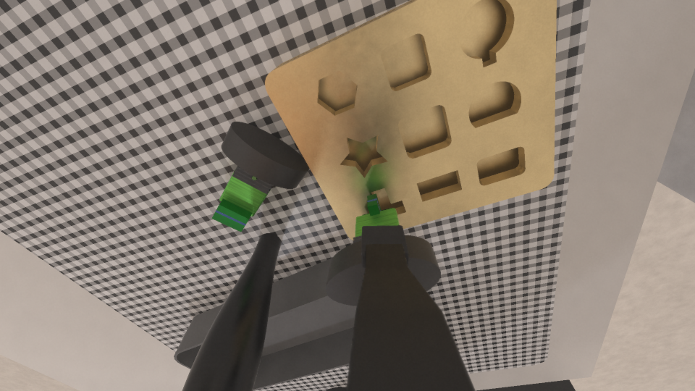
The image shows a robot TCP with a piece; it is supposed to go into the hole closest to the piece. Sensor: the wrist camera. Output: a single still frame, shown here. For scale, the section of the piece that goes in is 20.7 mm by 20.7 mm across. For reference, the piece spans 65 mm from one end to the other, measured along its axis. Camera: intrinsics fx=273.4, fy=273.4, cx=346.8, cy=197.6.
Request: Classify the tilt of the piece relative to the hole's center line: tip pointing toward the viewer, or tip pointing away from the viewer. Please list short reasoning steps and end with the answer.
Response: If it were straight, the piece would be seen about 37° from end-on
It's seen about 30° from end-on
Its back end leans 37 - 30 = 7° toward the viewer, so its tip points away from the viewer
=> away
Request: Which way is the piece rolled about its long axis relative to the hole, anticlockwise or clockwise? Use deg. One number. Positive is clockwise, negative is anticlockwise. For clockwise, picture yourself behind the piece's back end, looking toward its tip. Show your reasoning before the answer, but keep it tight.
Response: Across its tip, its midline runs from (361, 211) to (391, 204)
Matched to the hole, that would run from (361, 212) to (390, 202)
So it's rolled about 5° clockwise
=> 5
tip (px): (376, 207)
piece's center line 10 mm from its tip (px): (376, 215)
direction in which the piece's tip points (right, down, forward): [0.06, -0.47, 0.88]
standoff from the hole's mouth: 3.0 mm
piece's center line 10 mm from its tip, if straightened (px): (377, 217)
